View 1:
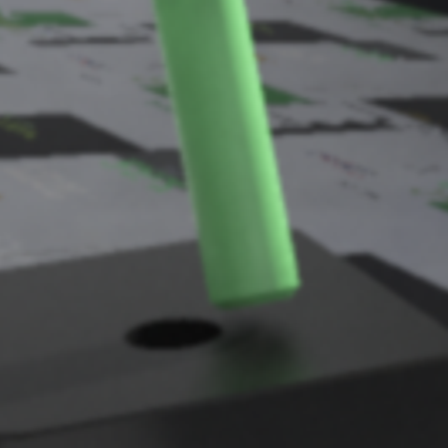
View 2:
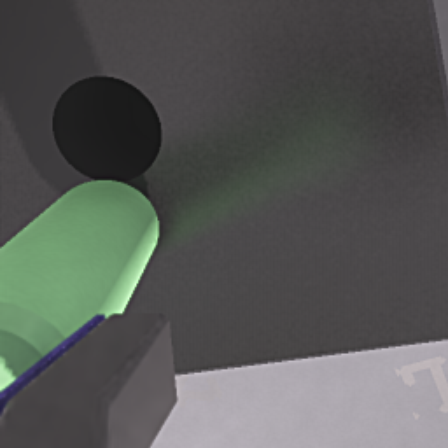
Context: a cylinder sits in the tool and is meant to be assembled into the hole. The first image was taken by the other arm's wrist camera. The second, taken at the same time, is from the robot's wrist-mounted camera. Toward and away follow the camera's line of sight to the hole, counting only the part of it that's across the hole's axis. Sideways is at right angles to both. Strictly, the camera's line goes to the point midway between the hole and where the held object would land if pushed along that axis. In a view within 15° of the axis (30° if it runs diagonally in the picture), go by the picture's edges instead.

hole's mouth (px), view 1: (173, 333)
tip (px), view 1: (256, 303)
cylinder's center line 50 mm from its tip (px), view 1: (198, 6)
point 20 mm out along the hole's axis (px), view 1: (165, 215)
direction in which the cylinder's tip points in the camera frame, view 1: [0.20, 0.98, -0.07]
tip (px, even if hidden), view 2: (106, 227)
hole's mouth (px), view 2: (107, 130)
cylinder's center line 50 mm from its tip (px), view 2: (19, 337)
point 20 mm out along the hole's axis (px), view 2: (30, 161)
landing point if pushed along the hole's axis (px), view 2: (117, 220)
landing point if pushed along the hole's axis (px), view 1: (257, 323)
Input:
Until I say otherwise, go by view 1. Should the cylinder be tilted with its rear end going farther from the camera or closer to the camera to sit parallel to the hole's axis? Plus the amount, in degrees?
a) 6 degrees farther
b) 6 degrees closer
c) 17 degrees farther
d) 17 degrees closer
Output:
d
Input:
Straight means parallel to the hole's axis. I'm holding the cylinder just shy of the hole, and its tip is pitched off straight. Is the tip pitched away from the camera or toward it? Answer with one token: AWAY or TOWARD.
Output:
TOWARD
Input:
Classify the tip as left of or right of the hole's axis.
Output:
right
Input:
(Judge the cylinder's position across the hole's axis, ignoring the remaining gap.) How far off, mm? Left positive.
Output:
-13.8 mm
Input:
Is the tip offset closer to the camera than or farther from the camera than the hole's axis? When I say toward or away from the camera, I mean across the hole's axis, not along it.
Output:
farther
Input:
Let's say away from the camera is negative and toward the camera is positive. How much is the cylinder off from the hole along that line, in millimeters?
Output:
-2.2 mm
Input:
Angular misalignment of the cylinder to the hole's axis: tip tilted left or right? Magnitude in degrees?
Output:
right, 7 degrees
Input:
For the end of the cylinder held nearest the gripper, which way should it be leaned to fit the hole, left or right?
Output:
right
